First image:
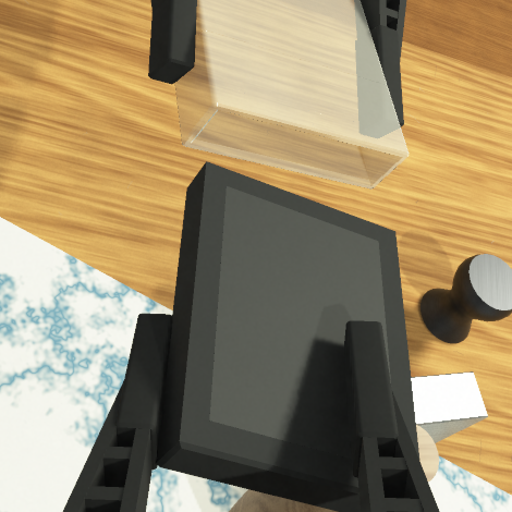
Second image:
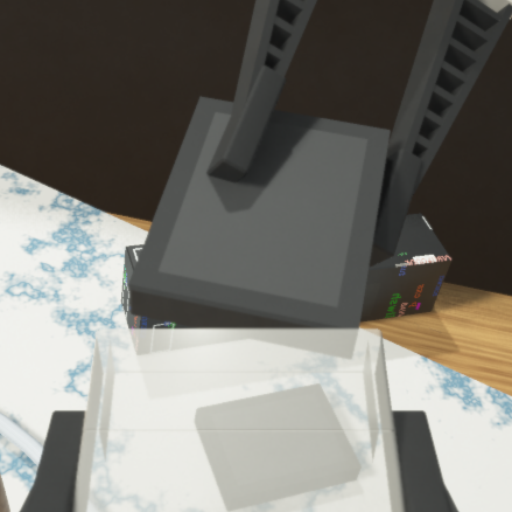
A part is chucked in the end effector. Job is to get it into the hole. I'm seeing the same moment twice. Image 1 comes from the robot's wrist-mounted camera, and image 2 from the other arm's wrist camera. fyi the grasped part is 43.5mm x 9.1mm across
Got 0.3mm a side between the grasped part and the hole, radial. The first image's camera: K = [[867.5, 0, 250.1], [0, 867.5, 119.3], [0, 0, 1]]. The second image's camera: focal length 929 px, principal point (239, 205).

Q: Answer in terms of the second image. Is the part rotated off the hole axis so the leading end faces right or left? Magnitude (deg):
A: 12 degrees left

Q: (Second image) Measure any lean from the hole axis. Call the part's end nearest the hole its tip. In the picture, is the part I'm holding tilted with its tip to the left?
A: Yes

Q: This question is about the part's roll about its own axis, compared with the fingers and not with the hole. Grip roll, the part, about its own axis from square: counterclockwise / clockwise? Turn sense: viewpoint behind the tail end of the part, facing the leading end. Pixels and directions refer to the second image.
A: Clockwise

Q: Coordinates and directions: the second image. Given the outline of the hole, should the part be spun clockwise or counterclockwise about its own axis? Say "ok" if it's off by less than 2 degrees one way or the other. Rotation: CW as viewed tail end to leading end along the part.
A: Clockwise

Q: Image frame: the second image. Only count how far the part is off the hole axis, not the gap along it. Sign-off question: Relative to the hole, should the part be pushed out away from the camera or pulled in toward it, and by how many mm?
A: In toward the camera, 6 mm

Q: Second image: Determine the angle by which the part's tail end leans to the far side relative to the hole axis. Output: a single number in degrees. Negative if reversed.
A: -1
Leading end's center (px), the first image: (293, 207)
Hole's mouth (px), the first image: (300, 151)
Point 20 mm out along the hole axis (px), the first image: (318, 233)
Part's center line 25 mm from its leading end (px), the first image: (293, 313)
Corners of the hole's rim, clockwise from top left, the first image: (218, 113), (397, 158), (370, 183), (195, 142)
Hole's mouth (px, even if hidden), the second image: (239, 352)
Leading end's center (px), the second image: (240, 324)
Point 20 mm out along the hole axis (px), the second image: (239, 265)
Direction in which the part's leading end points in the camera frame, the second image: [-0.21, 0.71, -0.67]
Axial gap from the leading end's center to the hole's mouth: 10 mm
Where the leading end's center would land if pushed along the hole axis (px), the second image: (240, 371)
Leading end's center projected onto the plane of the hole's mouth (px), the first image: (284, 166)

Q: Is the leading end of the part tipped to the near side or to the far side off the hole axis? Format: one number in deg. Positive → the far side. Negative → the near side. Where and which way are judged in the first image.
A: 9
